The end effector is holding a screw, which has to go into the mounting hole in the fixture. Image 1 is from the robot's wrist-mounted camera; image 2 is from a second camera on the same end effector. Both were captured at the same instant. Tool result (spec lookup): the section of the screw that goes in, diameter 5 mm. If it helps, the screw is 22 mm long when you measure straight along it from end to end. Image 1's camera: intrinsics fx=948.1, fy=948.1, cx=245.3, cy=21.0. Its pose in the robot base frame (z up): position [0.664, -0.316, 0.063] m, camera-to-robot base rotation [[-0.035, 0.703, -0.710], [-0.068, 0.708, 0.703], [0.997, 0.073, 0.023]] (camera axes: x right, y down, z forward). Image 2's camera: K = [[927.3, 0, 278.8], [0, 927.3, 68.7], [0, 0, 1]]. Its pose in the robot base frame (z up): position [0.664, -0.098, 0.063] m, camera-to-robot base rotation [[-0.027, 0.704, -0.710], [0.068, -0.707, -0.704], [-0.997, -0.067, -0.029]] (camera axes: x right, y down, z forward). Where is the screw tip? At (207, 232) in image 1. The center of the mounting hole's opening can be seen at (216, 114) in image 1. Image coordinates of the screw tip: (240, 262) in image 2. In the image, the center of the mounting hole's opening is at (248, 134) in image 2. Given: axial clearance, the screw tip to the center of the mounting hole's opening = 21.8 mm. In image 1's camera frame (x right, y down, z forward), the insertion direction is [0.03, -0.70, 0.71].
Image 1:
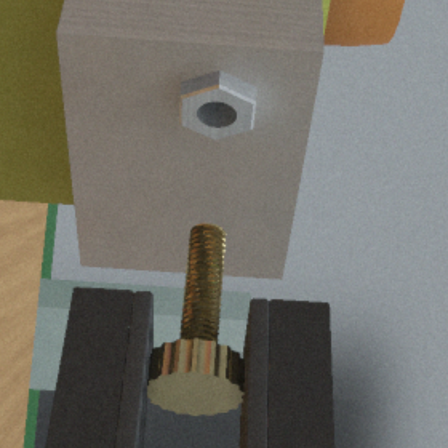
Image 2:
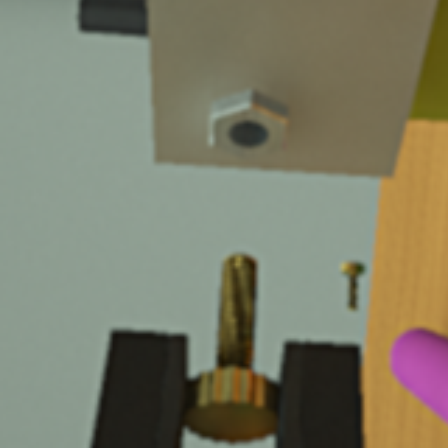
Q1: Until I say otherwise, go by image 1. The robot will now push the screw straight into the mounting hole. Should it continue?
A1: No. Shift the screw 1.5 mm away from the camera. Then push it straight in.
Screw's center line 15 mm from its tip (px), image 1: (199, 336)
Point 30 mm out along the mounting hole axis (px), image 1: (203, 292)
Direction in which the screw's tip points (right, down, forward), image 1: [0.04, -0.70, 0.71]
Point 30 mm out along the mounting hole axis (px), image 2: (236, 310)
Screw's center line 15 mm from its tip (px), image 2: (234, 365)
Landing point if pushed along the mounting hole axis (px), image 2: (248, 141)
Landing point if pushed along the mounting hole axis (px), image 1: (217, 108)
